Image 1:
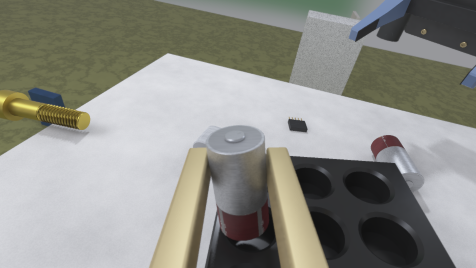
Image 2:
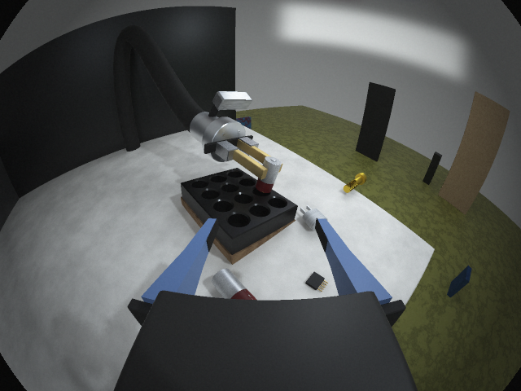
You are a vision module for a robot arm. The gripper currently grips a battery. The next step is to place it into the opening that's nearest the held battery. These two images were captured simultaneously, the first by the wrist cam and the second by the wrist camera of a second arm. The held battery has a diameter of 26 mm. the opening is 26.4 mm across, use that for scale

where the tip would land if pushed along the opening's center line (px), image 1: [244, 224]
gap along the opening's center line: 4 mm
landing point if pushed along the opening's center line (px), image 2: [263, 190]
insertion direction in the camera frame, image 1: [0.00, 0.81, 0.58]
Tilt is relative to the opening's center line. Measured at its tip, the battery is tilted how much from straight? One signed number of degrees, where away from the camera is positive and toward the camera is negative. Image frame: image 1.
-9°
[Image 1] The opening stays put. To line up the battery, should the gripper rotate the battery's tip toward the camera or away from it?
Rotate the tip 9° away from the camera.
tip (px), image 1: [244, 220]
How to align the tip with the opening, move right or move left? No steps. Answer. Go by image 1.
right
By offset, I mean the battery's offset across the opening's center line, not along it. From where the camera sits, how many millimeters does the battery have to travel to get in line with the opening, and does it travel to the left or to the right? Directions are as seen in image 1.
4 mm, to the right
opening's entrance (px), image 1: [252, 224]
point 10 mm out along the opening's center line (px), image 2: [261, 185]
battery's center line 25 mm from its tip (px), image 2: [268, 174]
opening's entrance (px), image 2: [261, 191]
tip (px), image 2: [263, 188]
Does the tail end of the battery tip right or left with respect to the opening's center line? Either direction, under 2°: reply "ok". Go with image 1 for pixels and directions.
left
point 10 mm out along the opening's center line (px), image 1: [252, 213]
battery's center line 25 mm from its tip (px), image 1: [240, 182]
